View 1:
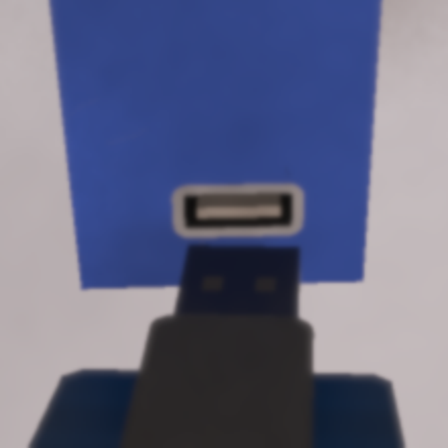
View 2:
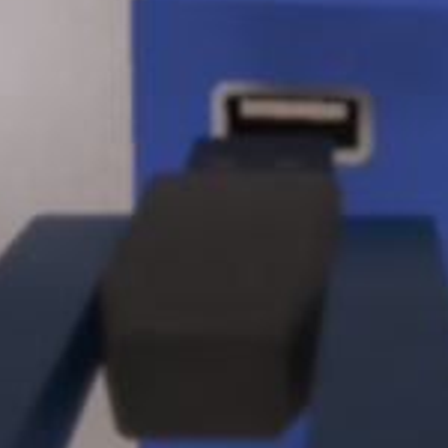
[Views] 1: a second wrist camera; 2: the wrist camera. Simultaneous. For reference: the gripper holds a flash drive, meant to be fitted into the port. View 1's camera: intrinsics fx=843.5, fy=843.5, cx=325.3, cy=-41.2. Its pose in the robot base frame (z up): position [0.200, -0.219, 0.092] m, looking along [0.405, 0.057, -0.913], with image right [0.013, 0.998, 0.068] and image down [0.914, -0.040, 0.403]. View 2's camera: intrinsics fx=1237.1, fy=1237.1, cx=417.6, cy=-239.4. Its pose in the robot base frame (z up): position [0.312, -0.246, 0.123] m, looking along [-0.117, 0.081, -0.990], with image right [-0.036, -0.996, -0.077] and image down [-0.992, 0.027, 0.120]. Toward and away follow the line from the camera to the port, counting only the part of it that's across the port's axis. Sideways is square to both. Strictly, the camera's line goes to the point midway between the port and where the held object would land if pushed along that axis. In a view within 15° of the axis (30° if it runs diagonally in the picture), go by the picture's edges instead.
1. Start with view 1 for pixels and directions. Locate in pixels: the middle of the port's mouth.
(238, 210)
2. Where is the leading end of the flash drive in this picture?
(244, 260)
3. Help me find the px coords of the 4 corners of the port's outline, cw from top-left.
(182, 194), (293, 191), (292, 226), (184, 229)
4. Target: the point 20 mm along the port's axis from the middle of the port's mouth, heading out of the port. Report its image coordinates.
(232, 354)
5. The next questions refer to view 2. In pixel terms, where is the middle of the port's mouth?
(291, 122)
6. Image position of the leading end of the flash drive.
(265, 159)
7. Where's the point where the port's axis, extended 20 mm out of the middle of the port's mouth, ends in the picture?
(245, 229)
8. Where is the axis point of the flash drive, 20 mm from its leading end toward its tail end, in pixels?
(228, 287)
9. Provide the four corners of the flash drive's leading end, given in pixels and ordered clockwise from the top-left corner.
(195, 133), (335, 134), (335, 183), (196, 183)
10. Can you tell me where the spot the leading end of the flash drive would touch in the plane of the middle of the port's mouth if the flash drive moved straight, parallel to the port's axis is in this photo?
(282, 121)
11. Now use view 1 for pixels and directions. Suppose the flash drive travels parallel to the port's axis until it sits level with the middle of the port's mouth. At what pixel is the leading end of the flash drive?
(246, 210)
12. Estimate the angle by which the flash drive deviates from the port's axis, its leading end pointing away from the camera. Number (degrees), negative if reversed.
0
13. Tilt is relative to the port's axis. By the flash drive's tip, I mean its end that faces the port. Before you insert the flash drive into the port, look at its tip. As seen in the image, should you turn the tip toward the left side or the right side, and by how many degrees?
The left side, 4 degrees
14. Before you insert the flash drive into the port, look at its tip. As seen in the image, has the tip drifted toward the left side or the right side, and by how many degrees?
The right side, 4 degrees
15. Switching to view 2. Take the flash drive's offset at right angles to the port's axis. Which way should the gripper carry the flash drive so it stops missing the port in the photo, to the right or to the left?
It should carry it to the right.
